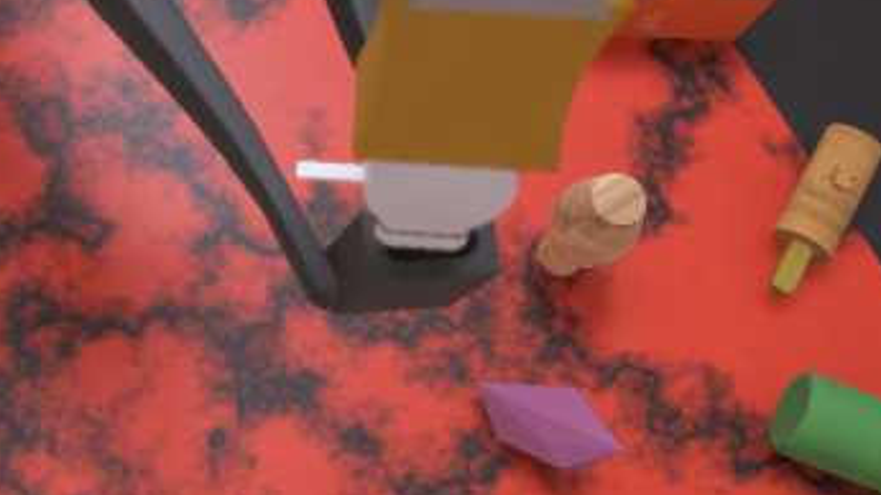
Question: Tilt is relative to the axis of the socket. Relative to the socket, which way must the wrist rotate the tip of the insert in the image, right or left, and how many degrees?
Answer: Left, 7.5 degrees
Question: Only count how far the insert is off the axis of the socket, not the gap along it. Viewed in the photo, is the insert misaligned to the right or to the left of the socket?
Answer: Left
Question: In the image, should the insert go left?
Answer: No
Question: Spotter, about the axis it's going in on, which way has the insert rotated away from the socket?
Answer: Clockwise
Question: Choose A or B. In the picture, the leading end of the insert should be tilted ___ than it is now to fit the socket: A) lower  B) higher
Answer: B
